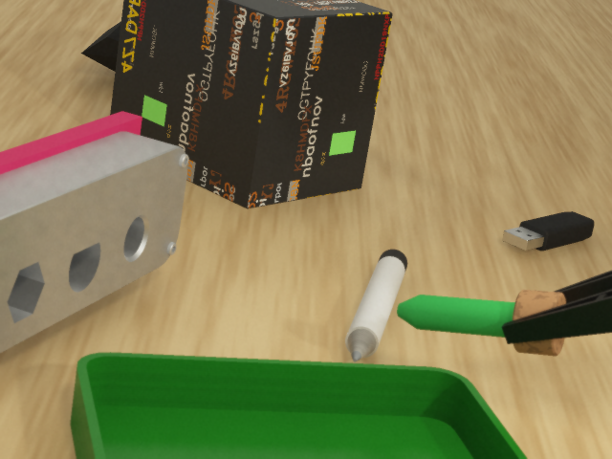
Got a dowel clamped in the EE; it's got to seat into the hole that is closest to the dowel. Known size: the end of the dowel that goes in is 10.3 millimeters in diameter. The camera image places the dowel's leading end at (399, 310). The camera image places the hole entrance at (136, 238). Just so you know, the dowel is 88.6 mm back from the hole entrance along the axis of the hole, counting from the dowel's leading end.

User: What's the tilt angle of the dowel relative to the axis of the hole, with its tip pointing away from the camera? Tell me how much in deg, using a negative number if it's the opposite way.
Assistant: 3
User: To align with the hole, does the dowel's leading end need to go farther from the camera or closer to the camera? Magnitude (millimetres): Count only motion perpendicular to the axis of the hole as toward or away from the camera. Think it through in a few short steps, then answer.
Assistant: Tip at (399, 310), hole at (136, 238)
Gap along the axis ≈ 88.6 mm
Pushed straight in, it lands at (137, 228)
Its miss has a component of 1.7 px closer to the camera
Scale that way ≈ 1.39 px/mm
Offset = 1.7 / 1.39 = 1.2 mm
Final answer: 1.2 mm farther
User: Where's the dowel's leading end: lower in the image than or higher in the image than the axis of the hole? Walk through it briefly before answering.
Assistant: Tip at (399, 310), hole at (136, 238)
Gap along the axis ≈ 88.6 mm
Pushed straight in, it lands at (137, 228)
Its miss has a component of 9.5 px up in the image
Scale that way ≈ 3.19 px/mm
Offset = 9.5 / 3.19 = 3.0 mm
Final answer: Higher
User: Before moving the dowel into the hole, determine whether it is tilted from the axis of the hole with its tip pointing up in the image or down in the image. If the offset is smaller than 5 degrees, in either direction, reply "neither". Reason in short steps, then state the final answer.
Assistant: Tip at (399, 310)
30 mm back along its center line: (498, 318)
If it were straight, that would be at (495, 340)
The difference has a component of 21.1 px up in the image
At about 3.5 px/mm, that's 21.1 / 3.5 = 6.0 mm
Its rear end leans asin(6.0 / 30) = 12° that way, so its tip points down in the image
Final answer: Down
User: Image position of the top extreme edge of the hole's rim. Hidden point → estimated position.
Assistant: (143, 218)
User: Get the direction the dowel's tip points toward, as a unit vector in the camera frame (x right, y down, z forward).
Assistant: [-0.92, -0.06, 0.38]
